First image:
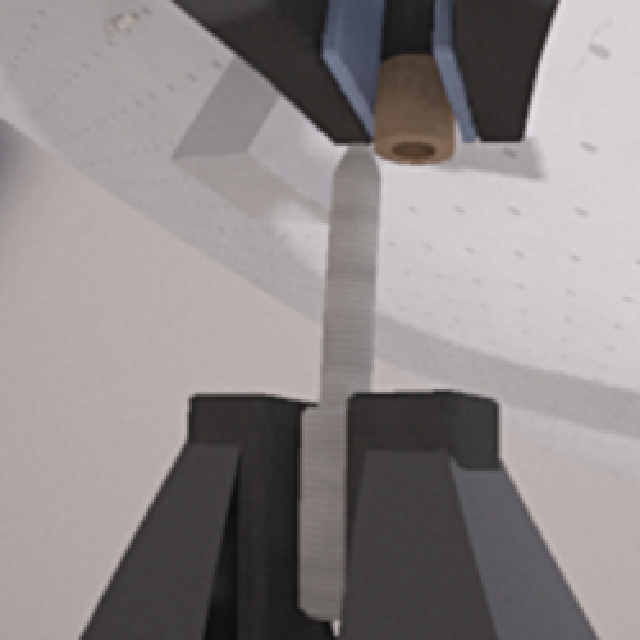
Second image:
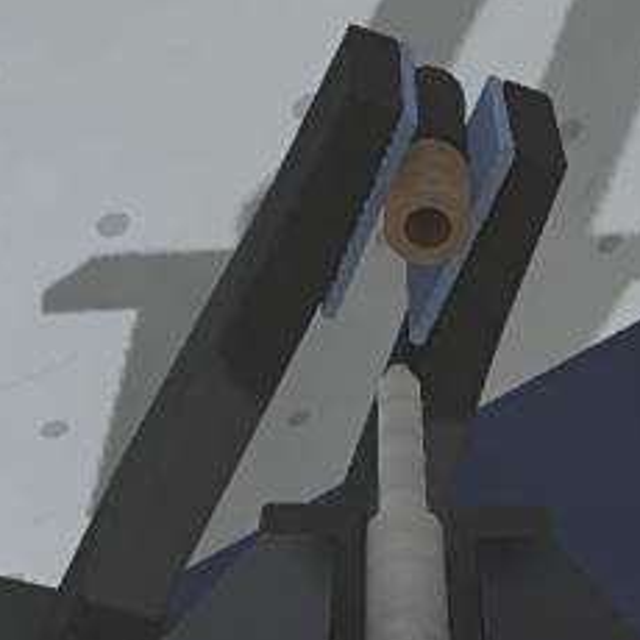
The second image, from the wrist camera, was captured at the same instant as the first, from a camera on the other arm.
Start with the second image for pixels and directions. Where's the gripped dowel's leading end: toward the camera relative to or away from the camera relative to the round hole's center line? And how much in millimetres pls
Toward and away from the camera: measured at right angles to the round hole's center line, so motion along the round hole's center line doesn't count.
13 mm away
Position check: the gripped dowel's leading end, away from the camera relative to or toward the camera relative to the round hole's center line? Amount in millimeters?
13 mm away
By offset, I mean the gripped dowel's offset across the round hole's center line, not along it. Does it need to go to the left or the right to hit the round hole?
right
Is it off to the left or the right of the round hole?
left
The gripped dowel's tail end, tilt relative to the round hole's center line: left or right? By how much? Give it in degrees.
2 degrees right
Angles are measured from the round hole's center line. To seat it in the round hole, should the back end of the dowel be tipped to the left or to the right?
left
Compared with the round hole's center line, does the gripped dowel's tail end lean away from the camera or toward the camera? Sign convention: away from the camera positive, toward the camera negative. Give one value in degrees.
-2
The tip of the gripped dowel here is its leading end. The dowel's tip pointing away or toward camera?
away
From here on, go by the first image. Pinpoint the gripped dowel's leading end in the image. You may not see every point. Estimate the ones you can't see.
(359, 148)
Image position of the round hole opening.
(413, 150)
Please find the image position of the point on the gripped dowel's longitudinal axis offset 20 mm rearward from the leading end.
(345, 397)
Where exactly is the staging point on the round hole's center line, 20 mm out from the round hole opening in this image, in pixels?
(406, 355)
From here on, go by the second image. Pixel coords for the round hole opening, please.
(427, 228)
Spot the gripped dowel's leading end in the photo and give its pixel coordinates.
(398, 372)
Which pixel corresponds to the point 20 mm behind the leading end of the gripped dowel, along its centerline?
(403, 521)
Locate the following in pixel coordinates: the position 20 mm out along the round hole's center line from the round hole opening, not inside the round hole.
(429, 373)
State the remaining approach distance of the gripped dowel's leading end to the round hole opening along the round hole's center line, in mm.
5 mm
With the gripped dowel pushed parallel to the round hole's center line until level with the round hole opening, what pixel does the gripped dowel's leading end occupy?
(398, 338)
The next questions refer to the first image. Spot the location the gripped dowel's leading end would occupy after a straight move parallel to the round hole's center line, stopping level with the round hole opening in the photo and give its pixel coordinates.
(364, 91)
